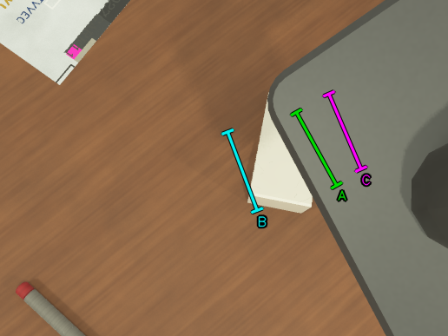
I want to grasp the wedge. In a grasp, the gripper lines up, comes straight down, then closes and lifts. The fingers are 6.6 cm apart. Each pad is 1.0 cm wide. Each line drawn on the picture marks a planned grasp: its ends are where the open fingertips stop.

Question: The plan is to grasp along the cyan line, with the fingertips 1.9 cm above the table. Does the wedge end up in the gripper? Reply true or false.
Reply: false
